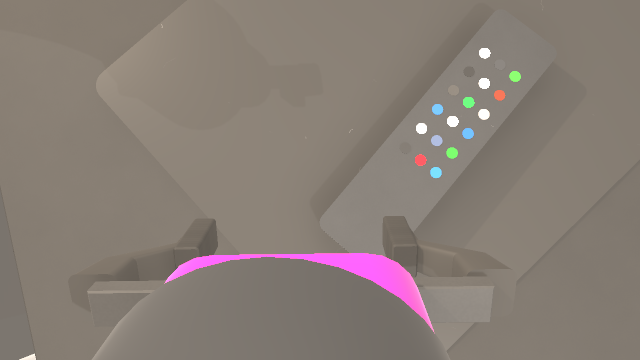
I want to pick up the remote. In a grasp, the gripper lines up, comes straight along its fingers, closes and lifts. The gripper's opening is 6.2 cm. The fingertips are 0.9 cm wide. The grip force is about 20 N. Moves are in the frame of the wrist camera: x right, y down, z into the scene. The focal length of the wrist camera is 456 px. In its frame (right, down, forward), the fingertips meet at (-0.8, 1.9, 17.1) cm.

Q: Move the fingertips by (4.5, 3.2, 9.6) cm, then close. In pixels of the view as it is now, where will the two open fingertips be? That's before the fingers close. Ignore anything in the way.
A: (330, 269) and (436, 267)

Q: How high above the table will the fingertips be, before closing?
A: 2.5 cm

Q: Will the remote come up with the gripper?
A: No
